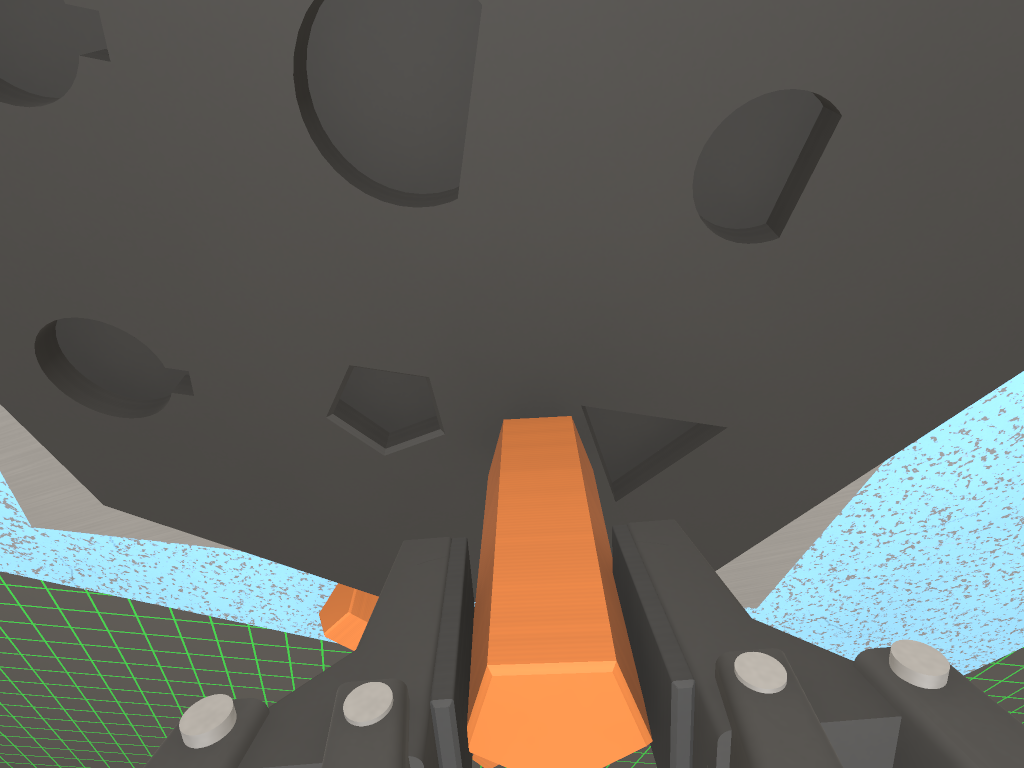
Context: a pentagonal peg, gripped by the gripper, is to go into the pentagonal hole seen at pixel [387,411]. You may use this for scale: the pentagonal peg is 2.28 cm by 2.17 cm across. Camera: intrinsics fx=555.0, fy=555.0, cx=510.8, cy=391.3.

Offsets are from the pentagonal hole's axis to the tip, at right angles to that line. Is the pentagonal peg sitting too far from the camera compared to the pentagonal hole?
Yes
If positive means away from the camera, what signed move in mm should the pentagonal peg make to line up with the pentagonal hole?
-5.3 mm
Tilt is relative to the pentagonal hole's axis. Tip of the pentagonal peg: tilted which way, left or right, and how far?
2.5° to the right
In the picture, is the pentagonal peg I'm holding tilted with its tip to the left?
No
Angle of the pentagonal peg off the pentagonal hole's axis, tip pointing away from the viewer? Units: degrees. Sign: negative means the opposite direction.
+14.7
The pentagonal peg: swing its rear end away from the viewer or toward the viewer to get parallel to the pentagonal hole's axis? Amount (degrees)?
away, 14.7 deg
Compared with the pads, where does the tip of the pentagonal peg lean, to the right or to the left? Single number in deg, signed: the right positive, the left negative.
+3.1
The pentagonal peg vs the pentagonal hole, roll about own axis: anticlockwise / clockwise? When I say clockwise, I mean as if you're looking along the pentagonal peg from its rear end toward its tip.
anticlockwise
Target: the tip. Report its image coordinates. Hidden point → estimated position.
(539, 456)
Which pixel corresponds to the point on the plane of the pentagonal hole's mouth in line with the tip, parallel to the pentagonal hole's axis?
(539, 445)
